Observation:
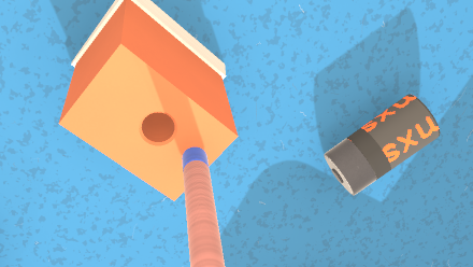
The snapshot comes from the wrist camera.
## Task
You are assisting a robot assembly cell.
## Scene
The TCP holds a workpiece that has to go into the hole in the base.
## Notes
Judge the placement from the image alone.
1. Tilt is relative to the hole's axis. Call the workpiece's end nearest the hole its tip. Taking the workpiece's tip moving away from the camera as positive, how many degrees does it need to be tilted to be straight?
-2°
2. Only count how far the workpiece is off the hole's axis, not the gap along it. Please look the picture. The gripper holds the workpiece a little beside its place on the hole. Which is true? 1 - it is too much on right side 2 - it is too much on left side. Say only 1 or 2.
1
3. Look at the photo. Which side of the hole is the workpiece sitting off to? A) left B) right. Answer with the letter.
B
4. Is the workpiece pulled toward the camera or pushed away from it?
pushed
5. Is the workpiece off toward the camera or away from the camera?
away from the camera
